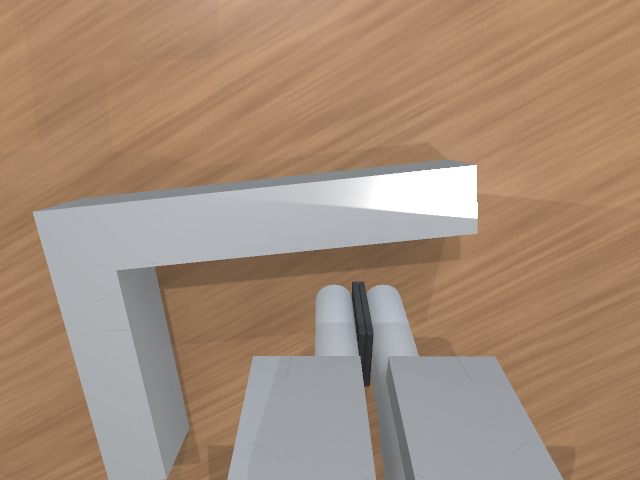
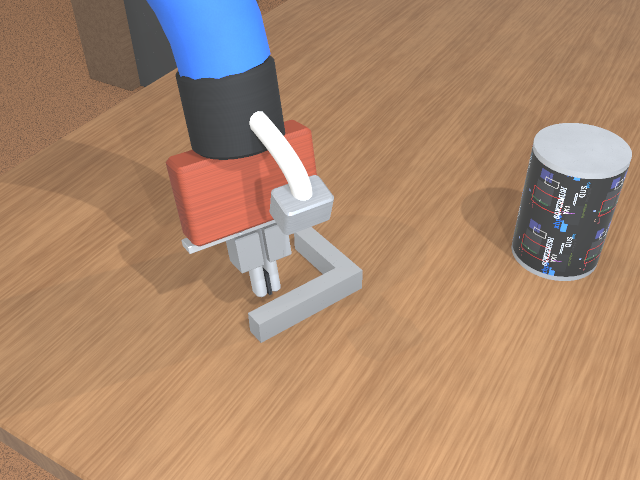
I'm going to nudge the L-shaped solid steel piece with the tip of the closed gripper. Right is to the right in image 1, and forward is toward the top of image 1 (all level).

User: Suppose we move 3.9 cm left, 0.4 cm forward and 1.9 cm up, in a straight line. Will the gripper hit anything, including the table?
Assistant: No

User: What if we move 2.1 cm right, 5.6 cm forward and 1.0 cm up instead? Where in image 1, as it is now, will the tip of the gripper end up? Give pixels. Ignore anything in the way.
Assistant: [471, 72]
